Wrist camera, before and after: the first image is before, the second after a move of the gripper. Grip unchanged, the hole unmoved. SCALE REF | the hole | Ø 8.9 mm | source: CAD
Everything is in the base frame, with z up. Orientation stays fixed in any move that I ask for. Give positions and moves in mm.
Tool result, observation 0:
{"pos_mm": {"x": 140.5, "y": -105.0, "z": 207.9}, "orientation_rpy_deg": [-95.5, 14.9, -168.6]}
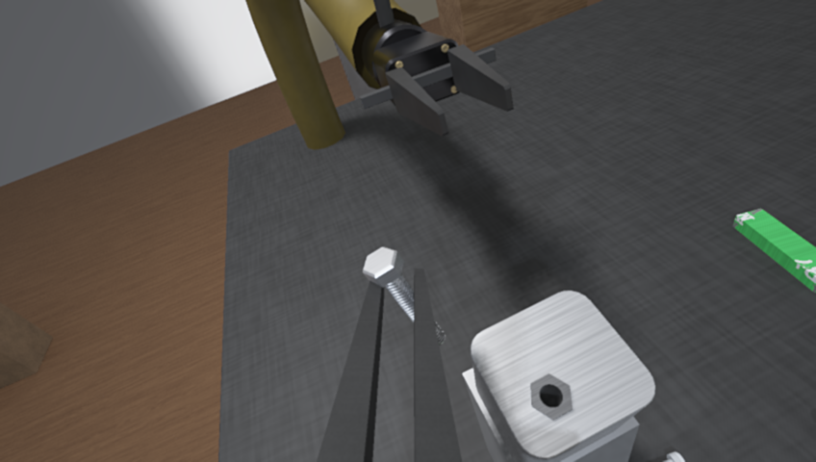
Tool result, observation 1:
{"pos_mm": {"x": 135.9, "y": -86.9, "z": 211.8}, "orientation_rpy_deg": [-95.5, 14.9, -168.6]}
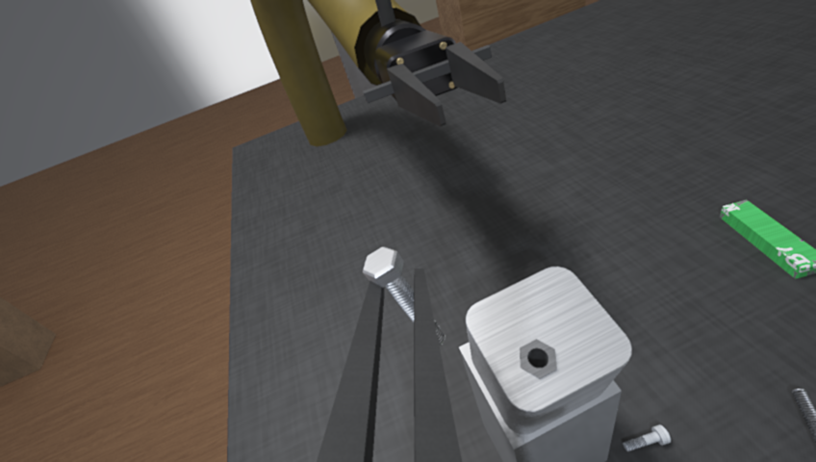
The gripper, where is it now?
{"x": 135.9, "y": -86.9, "z": 211.8}

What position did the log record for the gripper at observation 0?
{"x": 140.5, "y": -105.0, "z": 207.9}
